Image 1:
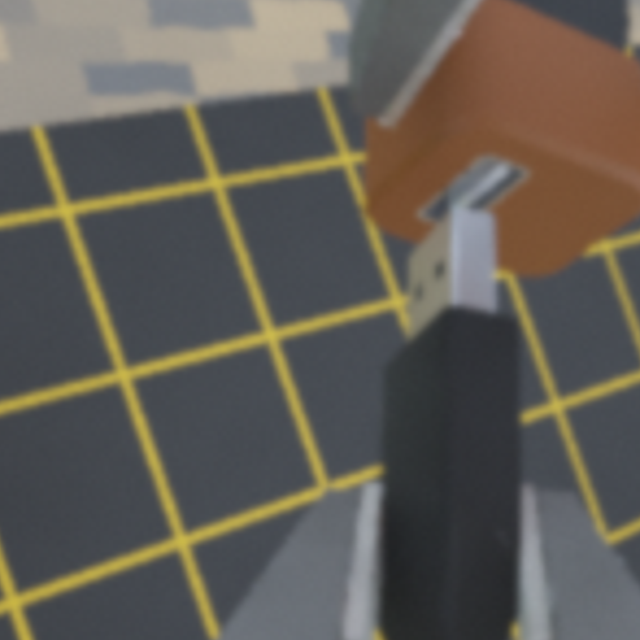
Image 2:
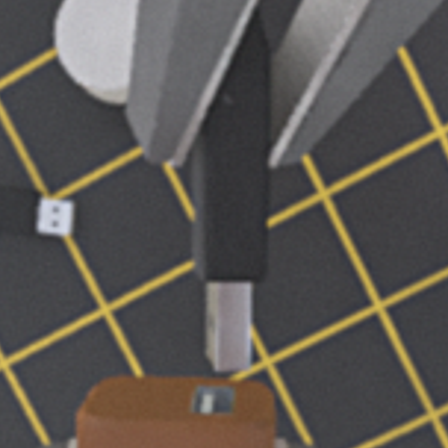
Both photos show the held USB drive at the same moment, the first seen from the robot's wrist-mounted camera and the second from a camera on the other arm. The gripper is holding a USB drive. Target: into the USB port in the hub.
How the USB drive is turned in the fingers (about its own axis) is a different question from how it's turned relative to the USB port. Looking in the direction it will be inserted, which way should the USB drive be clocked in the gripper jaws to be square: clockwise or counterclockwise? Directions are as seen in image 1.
Counterclockwise
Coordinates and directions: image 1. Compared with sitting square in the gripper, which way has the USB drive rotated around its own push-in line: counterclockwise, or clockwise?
It has rotated clockwise, by 24 degrees.
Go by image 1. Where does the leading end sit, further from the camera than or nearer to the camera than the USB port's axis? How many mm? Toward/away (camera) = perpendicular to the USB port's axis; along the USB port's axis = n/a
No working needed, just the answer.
0 mm
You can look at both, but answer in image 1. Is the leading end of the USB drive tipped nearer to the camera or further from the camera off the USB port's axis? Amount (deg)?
3° nearer
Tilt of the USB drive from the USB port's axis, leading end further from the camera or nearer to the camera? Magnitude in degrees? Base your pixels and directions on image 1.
3° nearer
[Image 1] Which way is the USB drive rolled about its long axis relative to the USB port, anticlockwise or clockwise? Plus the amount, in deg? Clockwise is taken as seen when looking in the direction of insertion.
9° anticlockwise
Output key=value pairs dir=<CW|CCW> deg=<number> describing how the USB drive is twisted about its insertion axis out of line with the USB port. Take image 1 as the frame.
dir=CCW deg=9
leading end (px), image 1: (450, 236)
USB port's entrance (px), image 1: (472, 194)
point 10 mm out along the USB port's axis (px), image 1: (472, 277)
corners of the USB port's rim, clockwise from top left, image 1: (419, 214), (486, 156), (527, 172), (459, 228)
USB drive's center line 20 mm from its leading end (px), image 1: (448, 416)
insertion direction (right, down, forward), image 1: [0.02, -0.91, 0.41]
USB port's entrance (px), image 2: (213, 399)
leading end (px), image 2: (227, 363)
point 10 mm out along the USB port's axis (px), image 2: (215, 329)
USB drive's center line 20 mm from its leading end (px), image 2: (228, 216)
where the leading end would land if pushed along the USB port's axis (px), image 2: (226, 396)
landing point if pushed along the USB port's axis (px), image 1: (450, 196)
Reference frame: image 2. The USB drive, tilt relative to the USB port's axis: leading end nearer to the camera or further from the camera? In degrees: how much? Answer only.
3° nearer
